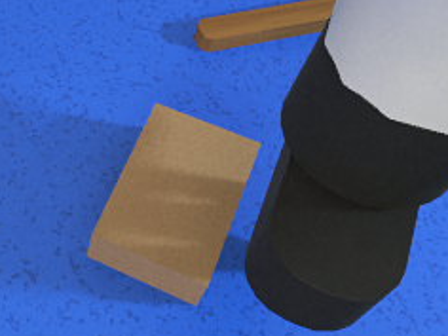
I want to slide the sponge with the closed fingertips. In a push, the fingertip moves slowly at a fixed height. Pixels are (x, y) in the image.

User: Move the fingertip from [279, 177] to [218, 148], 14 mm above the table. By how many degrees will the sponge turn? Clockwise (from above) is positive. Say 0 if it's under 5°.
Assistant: -23
